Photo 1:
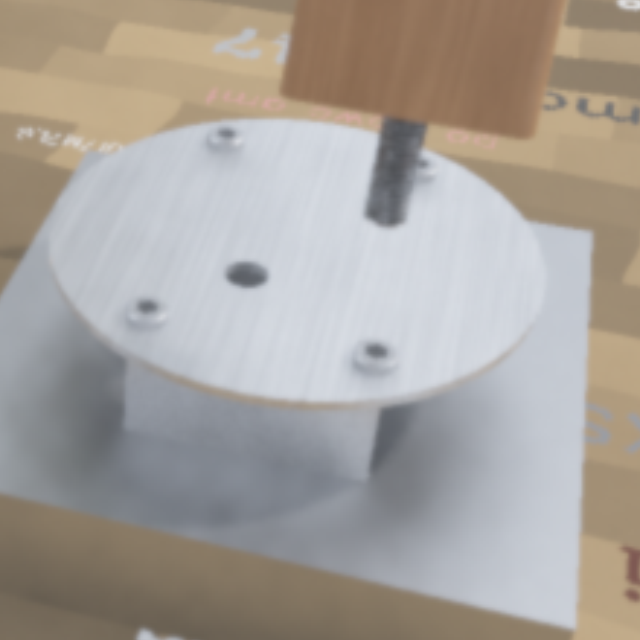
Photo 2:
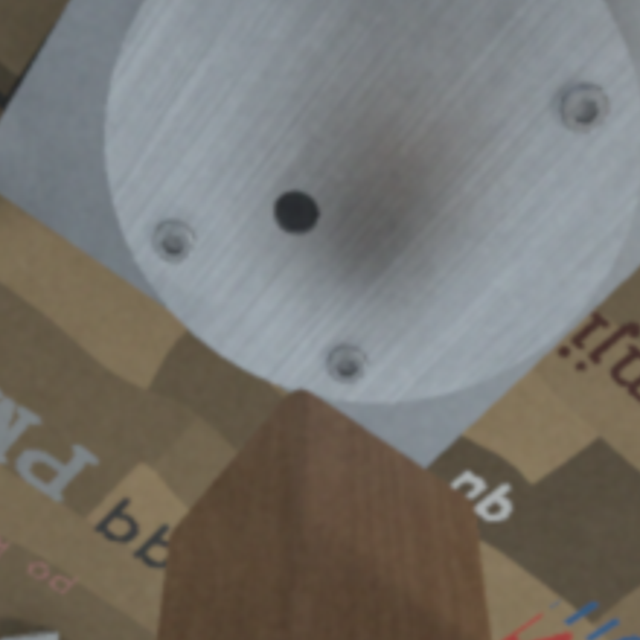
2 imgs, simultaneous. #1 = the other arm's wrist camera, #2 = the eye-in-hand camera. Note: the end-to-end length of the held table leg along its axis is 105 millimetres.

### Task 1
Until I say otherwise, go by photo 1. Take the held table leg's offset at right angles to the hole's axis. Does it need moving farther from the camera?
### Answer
Yes.

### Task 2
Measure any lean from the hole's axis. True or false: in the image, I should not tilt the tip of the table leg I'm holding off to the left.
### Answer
True

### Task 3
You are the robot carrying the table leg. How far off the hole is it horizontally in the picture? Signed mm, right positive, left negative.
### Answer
+18 mm

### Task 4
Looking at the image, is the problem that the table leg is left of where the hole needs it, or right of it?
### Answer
It's right of it.

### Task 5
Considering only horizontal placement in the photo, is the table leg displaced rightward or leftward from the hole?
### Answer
It's displaced rightward.

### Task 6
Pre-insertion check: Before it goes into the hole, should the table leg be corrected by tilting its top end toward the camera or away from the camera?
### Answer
Its top end should be tilted 6° toward the camera.

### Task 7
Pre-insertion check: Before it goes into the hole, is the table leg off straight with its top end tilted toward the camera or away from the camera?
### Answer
Its top end is tilted 6° away from the camera.

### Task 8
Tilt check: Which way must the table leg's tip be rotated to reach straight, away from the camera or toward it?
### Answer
The tip must be rotated 6° away from the camera.
